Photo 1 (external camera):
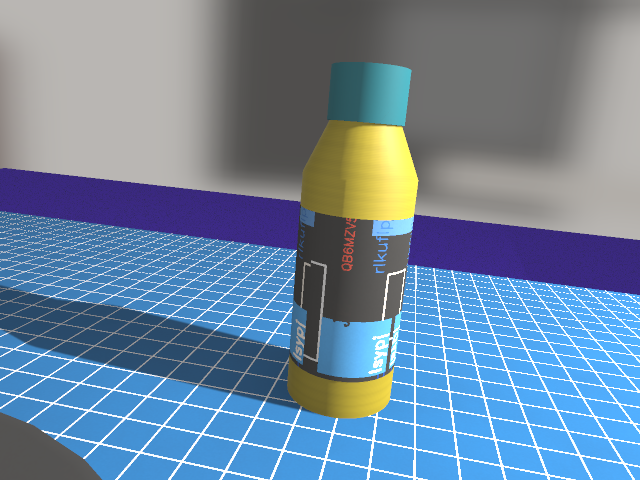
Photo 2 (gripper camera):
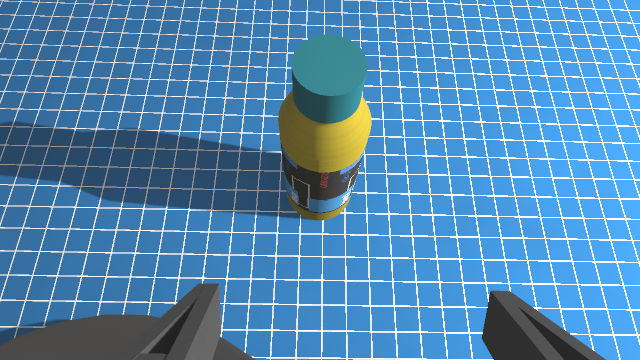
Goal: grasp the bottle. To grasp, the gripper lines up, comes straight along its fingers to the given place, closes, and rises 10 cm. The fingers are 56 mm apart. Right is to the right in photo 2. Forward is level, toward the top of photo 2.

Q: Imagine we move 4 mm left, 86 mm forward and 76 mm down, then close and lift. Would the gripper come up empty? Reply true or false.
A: false

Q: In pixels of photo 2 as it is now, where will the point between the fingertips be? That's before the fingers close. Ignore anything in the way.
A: (320, 133)

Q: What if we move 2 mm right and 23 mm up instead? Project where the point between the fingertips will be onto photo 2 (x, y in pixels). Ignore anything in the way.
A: (381, 299)

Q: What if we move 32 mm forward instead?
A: (349, 172)

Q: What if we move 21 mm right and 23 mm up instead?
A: (506, 303)

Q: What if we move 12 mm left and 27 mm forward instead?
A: (297, 190)

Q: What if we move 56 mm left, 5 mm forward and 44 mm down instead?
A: (158, 305)

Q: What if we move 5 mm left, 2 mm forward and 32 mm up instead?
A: (341, 276)
